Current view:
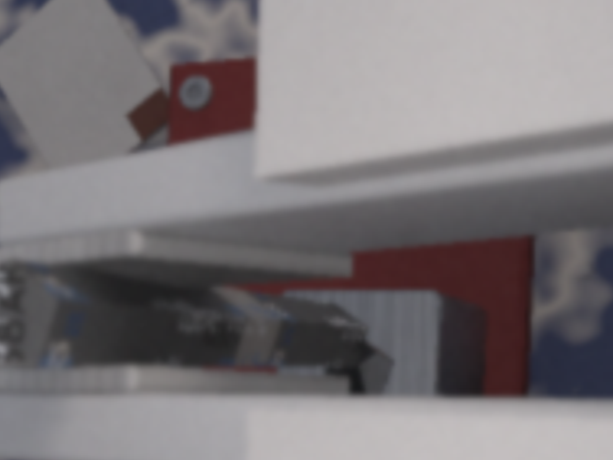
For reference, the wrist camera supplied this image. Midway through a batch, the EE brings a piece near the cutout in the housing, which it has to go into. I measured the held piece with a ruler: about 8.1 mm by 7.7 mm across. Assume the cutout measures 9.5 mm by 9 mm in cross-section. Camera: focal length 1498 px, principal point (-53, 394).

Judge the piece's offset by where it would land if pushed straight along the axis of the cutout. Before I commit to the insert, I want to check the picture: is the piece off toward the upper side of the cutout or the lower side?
It's off toward the upper side in the picture.
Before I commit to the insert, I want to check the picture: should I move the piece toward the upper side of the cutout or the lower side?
Move it toward the lower side in the picture.
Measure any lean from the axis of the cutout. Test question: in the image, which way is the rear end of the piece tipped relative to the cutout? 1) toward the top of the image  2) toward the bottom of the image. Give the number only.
2
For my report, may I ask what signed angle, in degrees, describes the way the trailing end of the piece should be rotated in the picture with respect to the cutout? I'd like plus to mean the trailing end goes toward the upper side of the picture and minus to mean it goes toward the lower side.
+2°
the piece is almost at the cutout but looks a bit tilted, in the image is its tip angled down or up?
its tip is angled up.
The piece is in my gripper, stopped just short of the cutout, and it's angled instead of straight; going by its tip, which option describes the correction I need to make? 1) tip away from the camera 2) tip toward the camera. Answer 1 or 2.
2
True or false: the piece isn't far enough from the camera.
True
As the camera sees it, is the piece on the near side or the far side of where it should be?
the near side
